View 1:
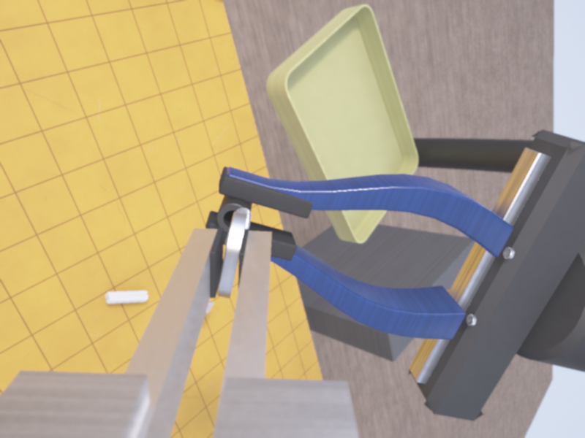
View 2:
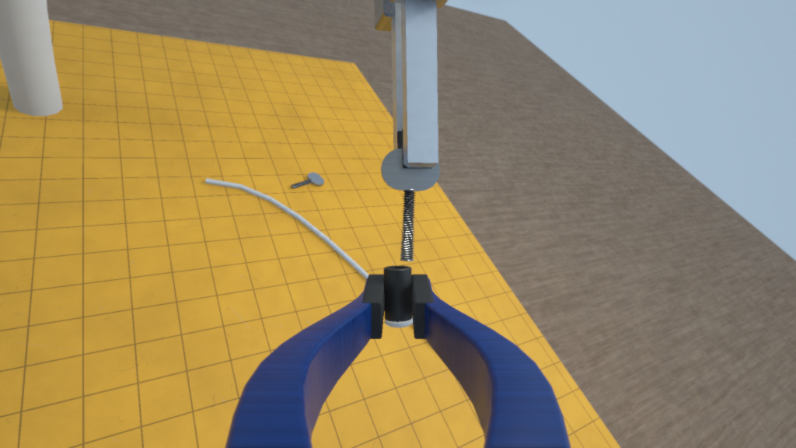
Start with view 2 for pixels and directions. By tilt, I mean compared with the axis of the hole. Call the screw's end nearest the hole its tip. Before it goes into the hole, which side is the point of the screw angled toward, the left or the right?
It's angled toward the left.
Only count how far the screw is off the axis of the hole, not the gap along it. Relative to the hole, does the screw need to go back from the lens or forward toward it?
Back from the lens, 3 mm.
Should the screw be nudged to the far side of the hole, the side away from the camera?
Yes
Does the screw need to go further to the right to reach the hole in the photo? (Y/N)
N
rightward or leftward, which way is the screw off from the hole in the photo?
rightward
